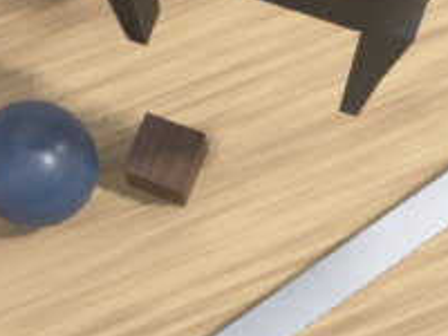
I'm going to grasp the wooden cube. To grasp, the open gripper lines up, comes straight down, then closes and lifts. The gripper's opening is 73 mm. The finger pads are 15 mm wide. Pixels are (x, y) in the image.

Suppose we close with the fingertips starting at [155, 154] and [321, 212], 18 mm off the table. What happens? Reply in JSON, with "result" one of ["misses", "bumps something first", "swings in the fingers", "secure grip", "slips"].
{"result": "bumps something first"}
